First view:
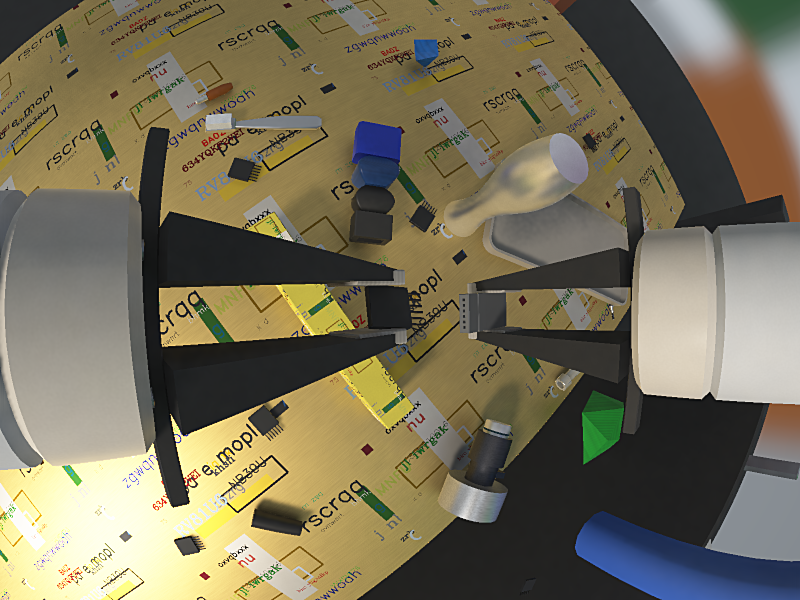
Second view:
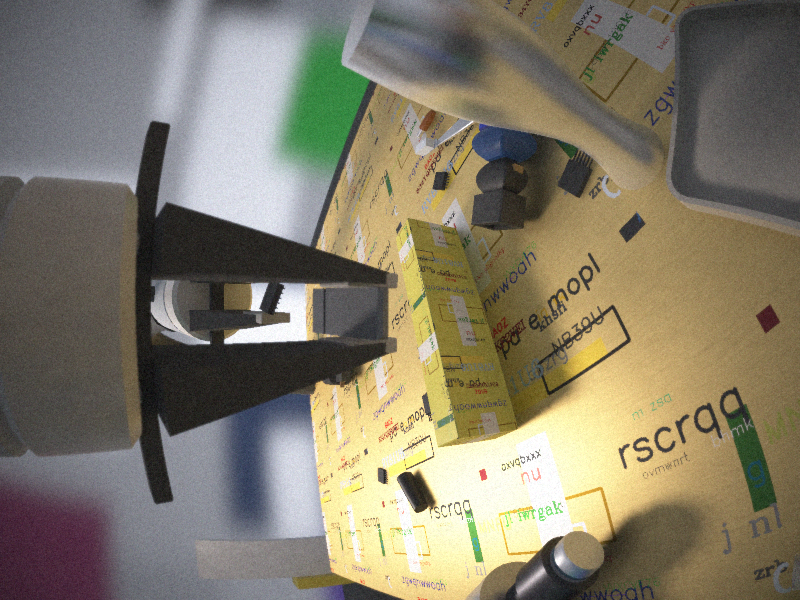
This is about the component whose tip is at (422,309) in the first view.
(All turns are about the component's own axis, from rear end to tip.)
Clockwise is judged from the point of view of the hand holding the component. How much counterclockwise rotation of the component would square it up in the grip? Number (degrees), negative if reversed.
-19

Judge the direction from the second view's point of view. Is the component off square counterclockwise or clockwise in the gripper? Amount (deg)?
Clockwise, 19°

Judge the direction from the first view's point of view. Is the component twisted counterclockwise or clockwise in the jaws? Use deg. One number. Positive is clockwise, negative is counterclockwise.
-19
